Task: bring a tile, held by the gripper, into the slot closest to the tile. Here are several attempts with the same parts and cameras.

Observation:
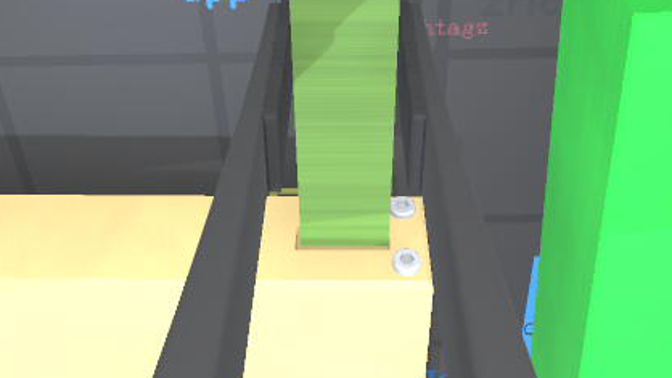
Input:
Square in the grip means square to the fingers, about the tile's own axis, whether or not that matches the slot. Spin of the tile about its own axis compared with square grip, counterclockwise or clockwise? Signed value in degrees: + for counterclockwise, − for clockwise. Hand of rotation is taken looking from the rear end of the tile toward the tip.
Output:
-1

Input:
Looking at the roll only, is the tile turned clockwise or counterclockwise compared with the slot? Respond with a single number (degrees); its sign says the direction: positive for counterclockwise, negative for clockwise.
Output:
0

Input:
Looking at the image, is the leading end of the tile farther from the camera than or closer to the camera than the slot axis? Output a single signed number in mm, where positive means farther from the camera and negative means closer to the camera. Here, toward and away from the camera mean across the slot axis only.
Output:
0

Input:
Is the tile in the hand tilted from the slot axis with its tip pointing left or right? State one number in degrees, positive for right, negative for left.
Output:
0

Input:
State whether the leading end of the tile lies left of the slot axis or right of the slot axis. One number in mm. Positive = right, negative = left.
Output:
1
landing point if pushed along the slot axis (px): (344, 238)

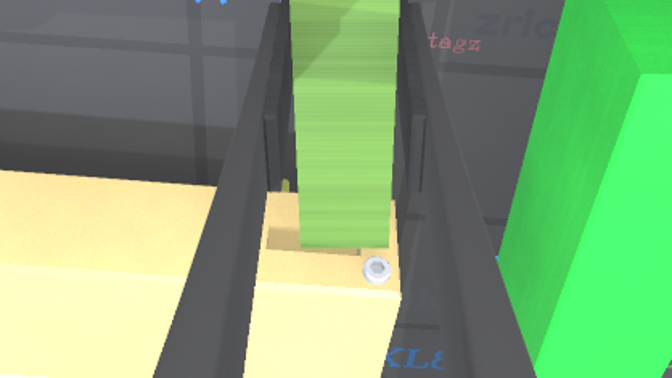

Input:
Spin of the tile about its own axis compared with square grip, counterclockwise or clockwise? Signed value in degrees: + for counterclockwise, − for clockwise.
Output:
0

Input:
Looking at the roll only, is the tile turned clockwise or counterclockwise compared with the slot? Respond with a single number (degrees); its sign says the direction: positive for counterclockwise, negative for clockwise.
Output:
0

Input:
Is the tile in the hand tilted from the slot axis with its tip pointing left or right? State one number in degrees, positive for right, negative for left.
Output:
7

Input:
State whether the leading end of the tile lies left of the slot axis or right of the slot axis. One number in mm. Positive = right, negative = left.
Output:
7
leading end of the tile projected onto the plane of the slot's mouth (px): (344, 244)

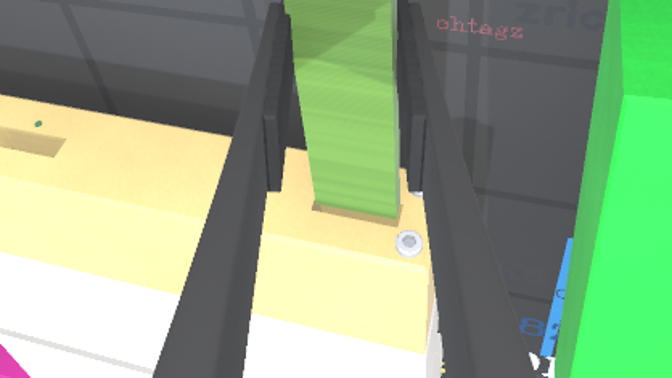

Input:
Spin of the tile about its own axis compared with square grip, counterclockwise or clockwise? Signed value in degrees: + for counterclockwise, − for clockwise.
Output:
-15

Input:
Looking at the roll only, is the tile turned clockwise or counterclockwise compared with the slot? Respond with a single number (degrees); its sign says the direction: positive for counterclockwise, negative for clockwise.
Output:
0

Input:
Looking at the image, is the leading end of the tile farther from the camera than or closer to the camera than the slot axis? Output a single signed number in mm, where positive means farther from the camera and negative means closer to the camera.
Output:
0

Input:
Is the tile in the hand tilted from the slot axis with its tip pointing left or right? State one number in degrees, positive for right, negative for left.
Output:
0

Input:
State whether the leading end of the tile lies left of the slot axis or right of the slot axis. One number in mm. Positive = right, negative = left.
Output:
0
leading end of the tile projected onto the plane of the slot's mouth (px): (358, 205)

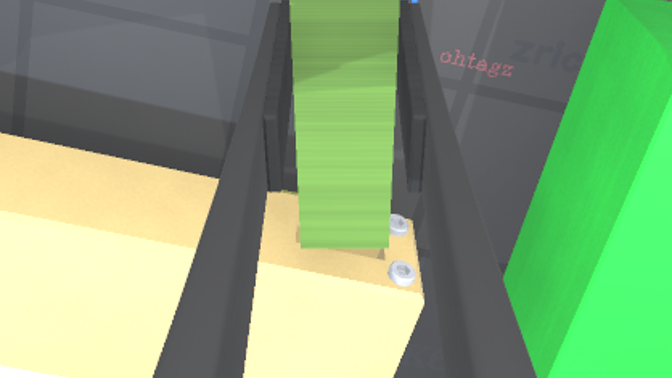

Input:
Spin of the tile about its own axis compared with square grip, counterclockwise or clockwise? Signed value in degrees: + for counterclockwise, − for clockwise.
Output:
0

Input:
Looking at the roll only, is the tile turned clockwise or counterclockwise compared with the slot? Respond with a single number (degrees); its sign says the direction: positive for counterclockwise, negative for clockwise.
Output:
0

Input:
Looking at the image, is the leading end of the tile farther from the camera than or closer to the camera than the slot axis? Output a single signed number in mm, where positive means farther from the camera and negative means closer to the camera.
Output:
-4

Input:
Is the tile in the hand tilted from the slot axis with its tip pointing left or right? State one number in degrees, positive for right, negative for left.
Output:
13
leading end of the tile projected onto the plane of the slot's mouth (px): (340, 252)

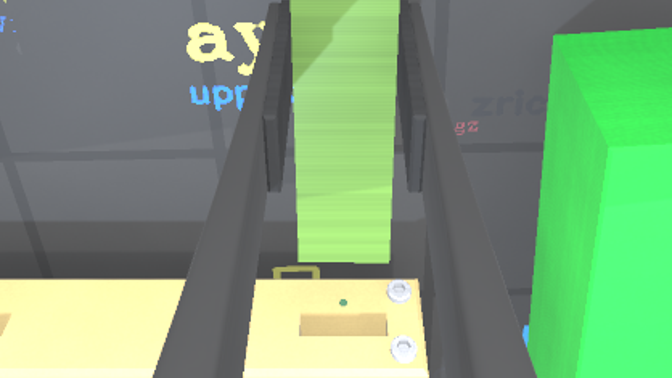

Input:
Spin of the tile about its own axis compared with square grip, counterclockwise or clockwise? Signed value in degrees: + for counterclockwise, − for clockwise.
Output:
0

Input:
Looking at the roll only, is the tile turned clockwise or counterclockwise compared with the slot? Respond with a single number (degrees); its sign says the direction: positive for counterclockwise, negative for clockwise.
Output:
0

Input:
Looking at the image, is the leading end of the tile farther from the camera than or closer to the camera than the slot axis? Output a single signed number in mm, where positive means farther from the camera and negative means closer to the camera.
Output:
-3

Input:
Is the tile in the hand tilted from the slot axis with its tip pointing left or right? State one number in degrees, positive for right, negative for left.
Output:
0

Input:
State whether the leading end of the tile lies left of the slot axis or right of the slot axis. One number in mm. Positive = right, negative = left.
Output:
0
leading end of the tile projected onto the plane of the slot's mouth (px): (344, 333)

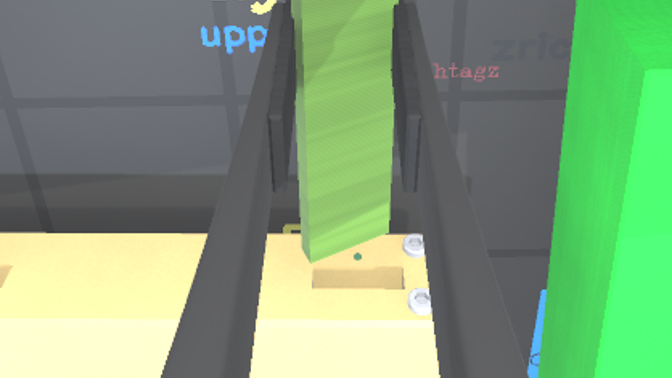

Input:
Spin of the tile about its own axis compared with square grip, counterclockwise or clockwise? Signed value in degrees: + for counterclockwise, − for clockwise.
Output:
27

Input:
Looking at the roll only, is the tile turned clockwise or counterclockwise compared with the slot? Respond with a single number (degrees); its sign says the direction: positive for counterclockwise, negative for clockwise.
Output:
27

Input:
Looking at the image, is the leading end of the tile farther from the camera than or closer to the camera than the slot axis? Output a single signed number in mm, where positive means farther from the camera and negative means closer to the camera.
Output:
1

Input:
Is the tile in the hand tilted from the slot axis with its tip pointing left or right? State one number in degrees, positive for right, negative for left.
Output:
0

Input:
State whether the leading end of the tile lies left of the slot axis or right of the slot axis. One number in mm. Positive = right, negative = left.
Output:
-3
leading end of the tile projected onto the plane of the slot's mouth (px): (345, 274)

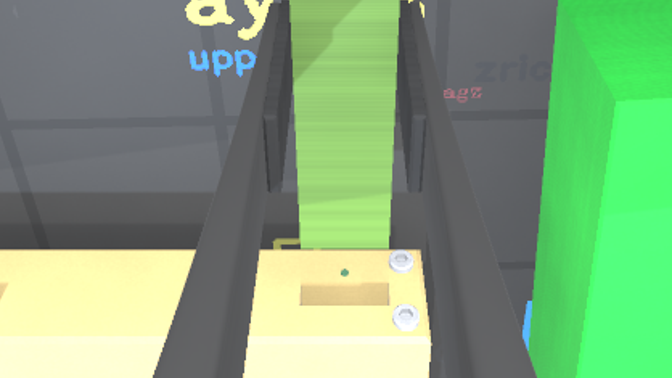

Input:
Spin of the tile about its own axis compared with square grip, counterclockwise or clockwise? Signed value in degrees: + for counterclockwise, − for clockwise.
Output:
0

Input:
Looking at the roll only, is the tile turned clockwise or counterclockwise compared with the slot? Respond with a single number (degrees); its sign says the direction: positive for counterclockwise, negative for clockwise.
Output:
0

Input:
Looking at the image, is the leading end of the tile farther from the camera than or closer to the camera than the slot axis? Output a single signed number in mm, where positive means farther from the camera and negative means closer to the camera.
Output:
0

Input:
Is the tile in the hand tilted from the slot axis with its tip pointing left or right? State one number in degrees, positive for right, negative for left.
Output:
0

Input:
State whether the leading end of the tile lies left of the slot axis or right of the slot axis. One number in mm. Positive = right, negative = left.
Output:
0
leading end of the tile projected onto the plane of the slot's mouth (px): (344, 293)

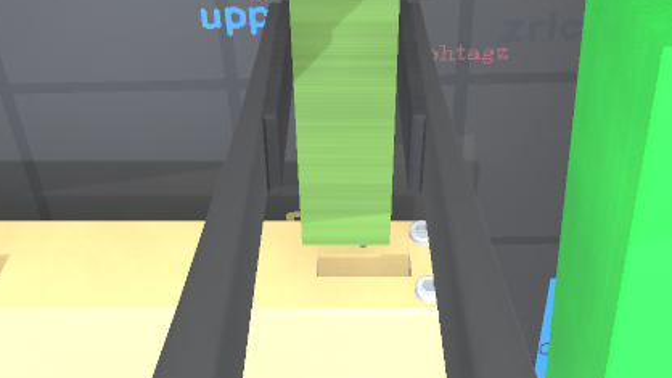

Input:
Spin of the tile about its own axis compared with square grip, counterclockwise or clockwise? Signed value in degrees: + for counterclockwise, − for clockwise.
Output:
0

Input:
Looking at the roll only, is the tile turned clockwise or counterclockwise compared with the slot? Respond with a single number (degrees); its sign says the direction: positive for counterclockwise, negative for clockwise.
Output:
0

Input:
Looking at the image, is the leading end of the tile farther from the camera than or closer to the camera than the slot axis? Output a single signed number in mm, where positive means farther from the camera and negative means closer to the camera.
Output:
4

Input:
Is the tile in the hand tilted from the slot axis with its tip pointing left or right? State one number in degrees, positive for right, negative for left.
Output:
0

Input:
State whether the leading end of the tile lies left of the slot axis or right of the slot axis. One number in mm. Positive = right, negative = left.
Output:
-4
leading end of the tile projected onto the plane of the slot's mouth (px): (345, 252)
